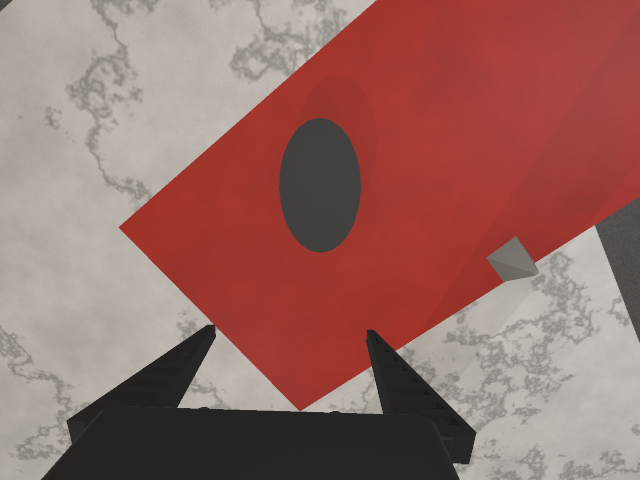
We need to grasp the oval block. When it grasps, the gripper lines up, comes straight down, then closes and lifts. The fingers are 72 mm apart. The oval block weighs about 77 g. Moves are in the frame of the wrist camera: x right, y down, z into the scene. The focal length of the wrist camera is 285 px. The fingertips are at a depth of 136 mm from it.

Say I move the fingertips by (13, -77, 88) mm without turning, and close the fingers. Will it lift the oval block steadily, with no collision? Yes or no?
Yes
